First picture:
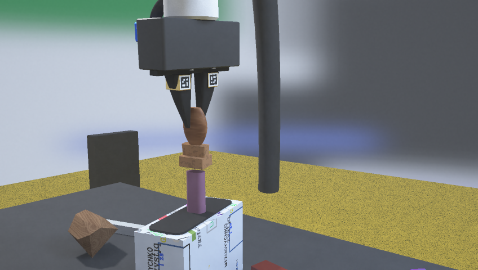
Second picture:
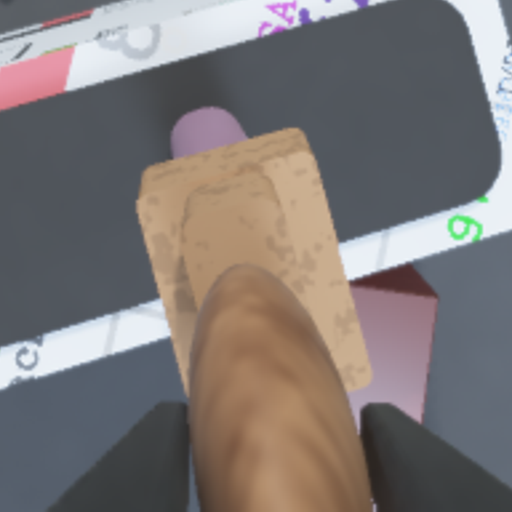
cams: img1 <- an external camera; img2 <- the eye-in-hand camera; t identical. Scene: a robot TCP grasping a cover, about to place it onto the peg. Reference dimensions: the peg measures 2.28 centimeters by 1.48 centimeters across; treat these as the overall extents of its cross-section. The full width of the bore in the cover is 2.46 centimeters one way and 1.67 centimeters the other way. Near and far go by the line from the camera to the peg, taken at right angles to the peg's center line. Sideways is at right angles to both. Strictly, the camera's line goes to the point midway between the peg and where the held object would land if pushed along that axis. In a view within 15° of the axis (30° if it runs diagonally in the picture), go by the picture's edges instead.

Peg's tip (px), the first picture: [195, 171]
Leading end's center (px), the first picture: [195, 165]
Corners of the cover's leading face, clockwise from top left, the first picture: [178, 166], [189, 160], [212, 164], [202, 170]
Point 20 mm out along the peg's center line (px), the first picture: [195, 154]
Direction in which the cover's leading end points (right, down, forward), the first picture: [-0.01, 0.97, 0.23]
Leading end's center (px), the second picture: [249, 253]
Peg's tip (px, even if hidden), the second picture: [241, 237]
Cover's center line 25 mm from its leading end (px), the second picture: [261, 335]
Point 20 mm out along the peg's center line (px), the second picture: [258, 283]
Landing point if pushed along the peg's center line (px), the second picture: [243, 238]
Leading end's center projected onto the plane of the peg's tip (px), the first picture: [196, 171]
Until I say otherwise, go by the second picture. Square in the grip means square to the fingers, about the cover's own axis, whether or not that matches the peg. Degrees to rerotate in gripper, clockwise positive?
+16°
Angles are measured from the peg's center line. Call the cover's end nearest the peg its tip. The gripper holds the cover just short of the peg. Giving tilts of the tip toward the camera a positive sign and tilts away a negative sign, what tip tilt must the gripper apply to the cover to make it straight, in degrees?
-2°
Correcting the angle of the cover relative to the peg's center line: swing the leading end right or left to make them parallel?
Left
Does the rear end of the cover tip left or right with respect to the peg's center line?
Left
